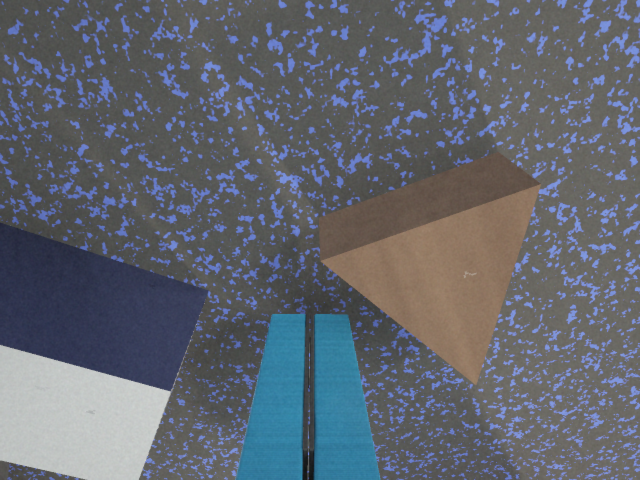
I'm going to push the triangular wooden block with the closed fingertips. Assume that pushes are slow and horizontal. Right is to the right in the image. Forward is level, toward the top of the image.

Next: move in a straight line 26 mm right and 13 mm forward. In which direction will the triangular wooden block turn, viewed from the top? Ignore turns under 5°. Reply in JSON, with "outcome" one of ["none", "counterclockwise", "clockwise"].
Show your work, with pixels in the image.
The push goes from (309, 349) to (433, 302).
In the image, it goes mostly right.
The center of mass is at (432, 260).
The push's line passes below the center of mass.
Pushing right, below the center of mass, turns it counterclockwise.
Answer: {"outcome": "counterclockwise"}
